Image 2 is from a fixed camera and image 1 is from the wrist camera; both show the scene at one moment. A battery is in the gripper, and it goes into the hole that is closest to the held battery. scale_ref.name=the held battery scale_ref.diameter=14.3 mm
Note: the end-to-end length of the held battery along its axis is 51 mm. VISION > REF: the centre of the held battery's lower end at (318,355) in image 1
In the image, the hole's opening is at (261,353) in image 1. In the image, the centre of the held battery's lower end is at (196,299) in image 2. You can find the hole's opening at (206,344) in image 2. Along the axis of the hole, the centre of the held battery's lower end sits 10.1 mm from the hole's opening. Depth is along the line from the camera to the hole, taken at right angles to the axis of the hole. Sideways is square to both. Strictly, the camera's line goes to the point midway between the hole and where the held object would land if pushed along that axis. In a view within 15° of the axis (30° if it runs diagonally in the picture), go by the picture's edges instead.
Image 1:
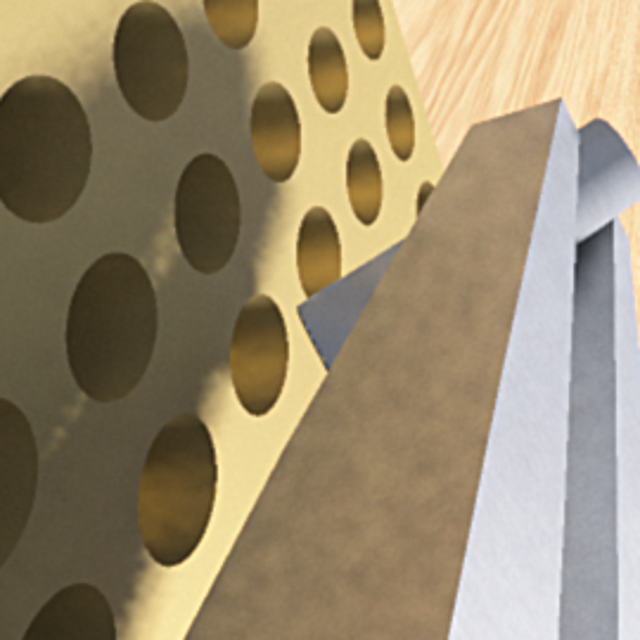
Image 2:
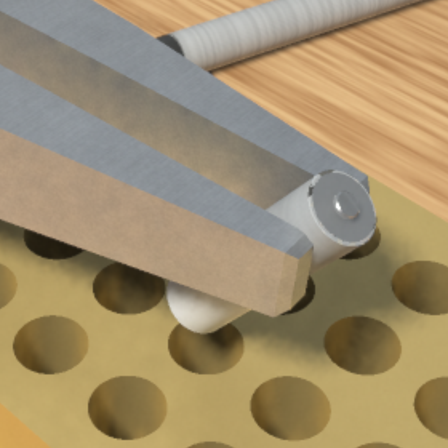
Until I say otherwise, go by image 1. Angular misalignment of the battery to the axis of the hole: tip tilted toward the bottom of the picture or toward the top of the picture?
down
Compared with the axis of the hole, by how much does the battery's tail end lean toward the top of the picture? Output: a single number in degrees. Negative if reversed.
+25
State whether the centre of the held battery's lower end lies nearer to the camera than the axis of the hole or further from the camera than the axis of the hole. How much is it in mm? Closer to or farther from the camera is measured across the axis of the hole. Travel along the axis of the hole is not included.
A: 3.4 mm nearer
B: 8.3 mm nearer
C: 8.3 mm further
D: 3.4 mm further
A
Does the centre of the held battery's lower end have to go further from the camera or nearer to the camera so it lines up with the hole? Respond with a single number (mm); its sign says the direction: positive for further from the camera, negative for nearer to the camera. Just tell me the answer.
+3.4
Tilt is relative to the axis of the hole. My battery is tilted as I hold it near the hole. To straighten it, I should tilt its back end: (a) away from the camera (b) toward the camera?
b
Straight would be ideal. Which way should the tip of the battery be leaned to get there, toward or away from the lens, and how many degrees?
Away from the lens, 25°
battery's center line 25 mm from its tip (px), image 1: (481,248)
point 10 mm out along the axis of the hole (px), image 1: (329,342)
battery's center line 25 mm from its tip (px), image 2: (264,257)
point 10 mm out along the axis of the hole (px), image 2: (207,312)
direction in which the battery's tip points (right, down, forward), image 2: [-0.45, 0.41, 0.79]
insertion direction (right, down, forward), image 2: [0.03, 0.75, 0.66]
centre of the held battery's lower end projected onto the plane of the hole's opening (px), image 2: (195,333)
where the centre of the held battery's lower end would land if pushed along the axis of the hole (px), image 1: (248,367)
